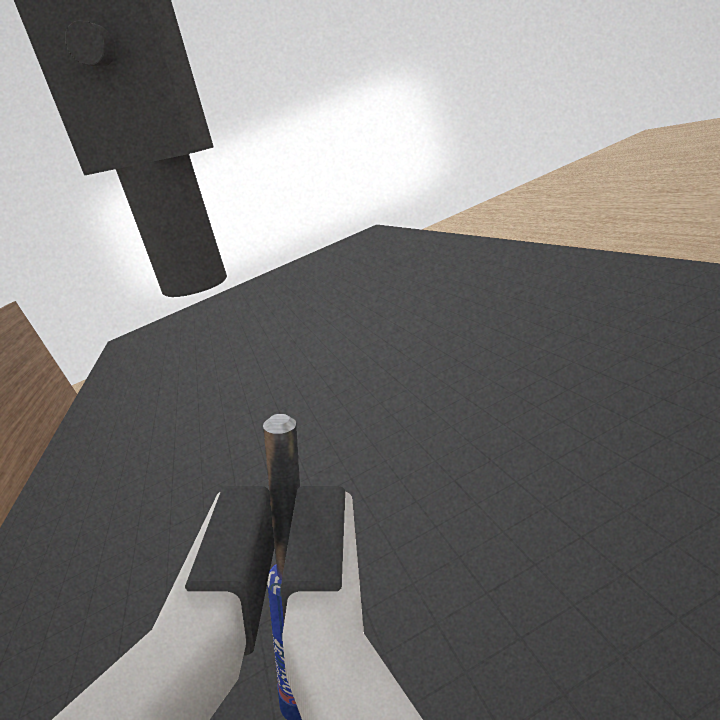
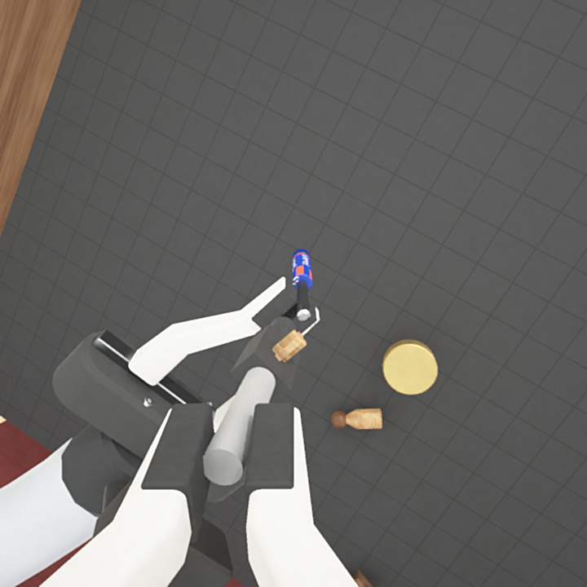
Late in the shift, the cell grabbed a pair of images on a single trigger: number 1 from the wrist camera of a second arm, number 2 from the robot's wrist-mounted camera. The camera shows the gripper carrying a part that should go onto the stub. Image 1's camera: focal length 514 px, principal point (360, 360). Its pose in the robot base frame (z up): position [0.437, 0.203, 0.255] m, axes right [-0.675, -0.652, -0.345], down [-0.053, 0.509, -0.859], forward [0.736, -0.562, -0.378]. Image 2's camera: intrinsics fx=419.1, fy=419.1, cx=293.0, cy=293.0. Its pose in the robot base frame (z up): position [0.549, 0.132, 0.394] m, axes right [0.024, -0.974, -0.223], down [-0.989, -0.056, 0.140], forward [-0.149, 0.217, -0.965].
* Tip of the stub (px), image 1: (279, 418)
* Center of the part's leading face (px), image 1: (195, 285)
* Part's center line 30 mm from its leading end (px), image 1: (119, 65)
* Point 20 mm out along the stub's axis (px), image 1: (270, 311)
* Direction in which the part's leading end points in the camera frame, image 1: [0.19, 0.88, 0.43]
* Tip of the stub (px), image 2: (303, 316)
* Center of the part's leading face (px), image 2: (283, 328)
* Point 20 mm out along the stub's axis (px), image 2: (305, 340)
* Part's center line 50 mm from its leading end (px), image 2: (252, 398)
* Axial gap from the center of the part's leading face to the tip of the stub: 24 mm
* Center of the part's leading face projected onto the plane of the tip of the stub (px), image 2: (284, 301)
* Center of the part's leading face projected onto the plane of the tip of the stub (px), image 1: (214, 421)
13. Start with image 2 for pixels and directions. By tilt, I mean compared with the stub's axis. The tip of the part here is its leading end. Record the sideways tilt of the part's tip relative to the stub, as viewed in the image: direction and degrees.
Right, 8°
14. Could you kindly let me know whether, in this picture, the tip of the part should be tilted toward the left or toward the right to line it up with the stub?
The tip should be tilted toward the left.
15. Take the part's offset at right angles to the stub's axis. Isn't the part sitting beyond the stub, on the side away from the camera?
No
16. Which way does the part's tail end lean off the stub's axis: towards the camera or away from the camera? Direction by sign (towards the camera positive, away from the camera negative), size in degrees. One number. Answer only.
7
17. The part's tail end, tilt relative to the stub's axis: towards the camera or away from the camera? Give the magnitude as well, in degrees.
Towards, 7 deg
